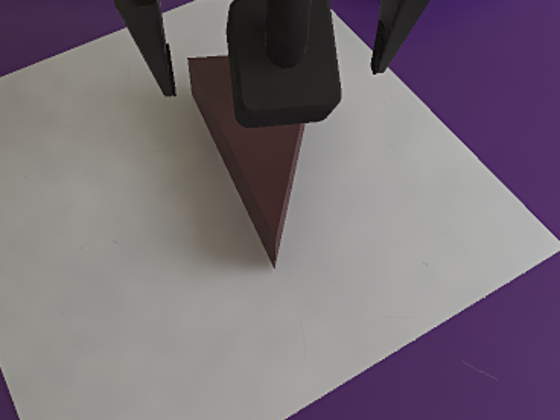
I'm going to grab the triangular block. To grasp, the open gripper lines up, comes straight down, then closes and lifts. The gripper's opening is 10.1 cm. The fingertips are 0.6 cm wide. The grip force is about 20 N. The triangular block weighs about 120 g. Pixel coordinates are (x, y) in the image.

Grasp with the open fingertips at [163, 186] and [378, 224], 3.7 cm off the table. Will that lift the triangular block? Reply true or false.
false
